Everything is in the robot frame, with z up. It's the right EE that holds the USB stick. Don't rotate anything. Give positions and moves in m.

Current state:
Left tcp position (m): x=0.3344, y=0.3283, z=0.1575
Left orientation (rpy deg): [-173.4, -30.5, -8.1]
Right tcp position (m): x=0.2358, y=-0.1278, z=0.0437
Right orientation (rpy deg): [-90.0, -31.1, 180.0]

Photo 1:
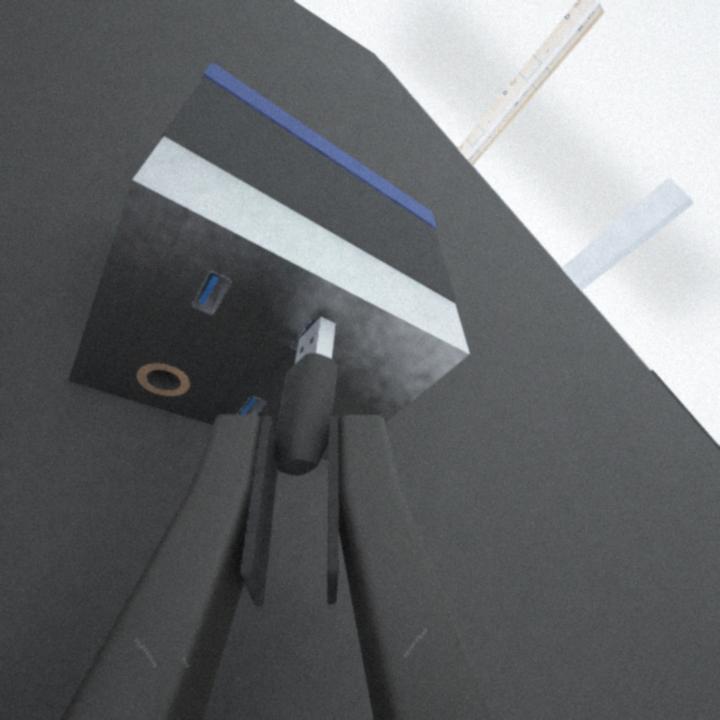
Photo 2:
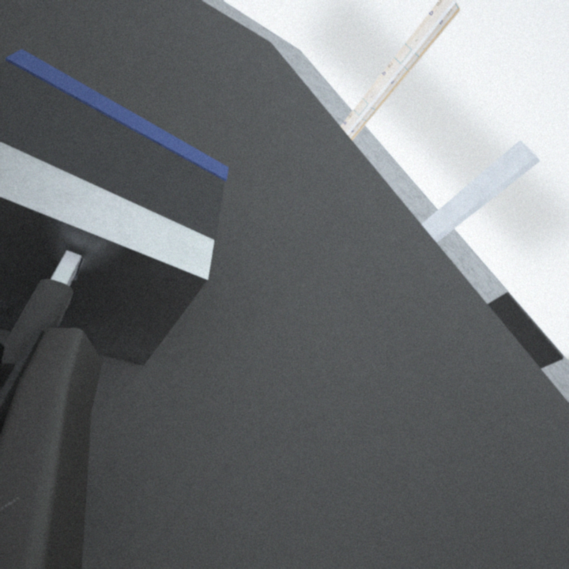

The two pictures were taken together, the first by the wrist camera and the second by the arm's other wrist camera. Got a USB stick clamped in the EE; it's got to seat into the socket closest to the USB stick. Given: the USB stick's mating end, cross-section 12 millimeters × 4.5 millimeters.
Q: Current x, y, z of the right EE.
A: x=0.2358, y=-0.1278, z=0.0437

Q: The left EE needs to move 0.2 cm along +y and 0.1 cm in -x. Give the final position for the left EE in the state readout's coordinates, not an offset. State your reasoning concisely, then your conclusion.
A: Now at x=0.3344, y=0.3283, z=0.1575
Move by x=-0.0010, y=0.0020, z=0.0000
x: 0.3344 - 0.0010 = 0.3334
y: 0.3283 + 0.0020 = 0.3303
z: 0.1575 + 0.0000 = 0.1575
So: x=0.3334, y=0.3303, z=0.1575

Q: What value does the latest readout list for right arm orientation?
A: [-90.0, -31.1, 180.0]
